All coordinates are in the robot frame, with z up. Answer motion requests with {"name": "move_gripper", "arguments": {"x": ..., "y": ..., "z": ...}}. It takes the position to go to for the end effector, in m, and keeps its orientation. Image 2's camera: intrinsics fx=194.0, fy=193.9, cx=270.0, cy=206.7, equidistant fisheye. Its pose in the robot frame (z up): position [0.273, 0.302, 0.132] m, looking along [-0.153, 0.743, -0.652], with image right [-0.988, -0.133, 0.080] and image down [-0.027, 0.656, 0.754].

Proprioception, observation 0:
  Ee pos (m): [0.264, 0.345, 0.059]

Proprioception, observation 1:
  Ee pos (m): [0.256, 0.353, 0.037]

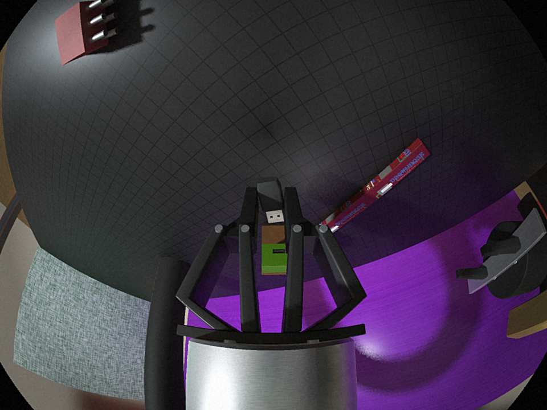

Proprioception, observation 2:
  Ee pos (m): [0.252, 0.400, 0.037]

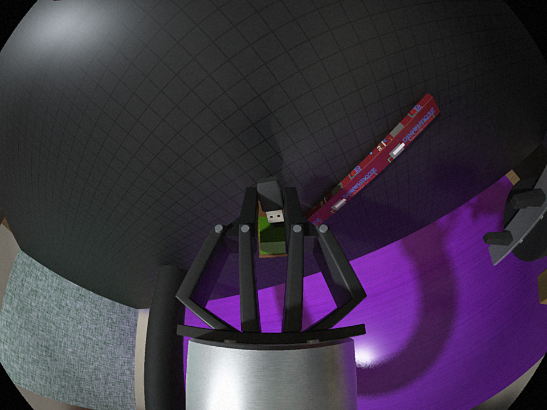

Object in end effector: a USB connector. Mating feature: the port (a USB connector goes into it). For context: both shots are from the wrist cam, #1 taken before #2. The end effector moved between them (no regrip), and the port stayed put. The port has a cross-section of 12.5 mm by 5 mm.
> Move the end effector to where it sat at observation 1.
{"name": "move_gripper", "arguments": {"x": 0.256, "y": 0.353, "z": 0.037}}
